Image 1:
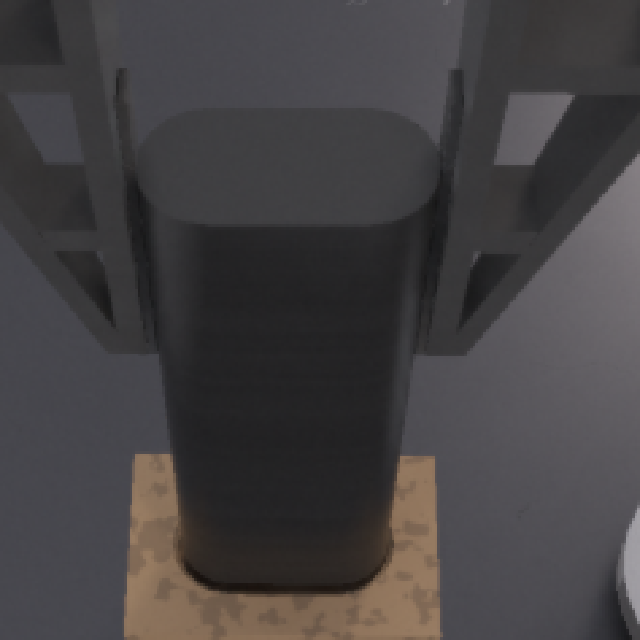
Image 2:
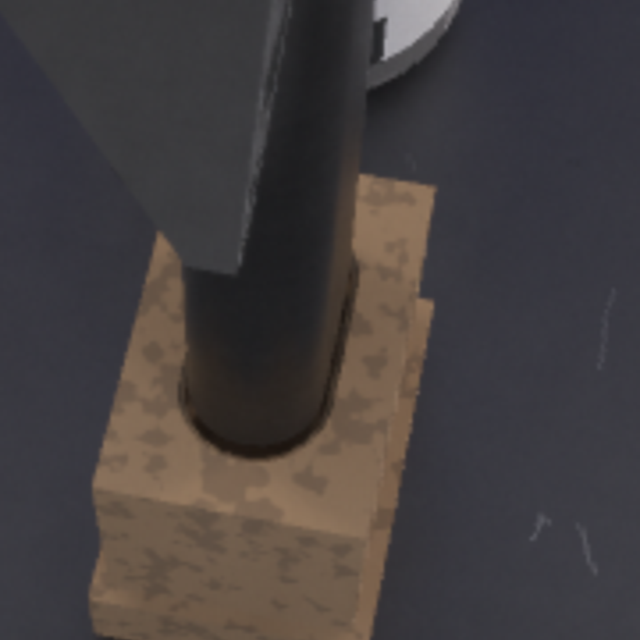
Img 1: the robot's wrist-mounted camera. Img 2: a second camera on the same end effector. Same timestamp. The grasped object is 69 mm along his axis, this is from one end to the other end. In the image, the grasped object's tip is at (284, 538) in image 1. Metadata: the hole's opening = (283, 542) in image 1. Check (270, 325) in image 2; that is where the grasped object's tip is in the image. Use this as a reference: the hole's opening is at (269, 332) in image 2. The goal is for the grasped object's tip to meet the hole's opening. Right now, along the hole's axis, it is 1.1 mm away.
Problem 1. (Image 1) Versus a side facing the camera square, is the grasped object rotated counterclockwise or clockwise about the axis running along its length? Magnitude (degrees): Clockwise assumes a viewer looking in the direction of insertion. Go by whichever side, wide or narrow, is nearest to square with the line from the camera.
0.2 degrees clockwise
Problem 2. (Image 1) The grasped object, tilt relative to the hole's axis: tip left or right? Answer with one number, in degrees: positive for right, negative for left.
+0.1
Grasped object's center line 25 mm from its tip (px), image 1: (285, 435)
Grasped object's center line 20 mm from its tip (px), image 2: (272, 218)
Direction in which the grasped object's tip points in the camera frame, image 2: [0.02, 0.39, 0.92]
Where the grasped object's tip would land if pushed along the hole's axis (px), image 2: (270, 330)
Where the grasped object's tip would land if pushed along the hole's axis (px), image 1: (284, 542)
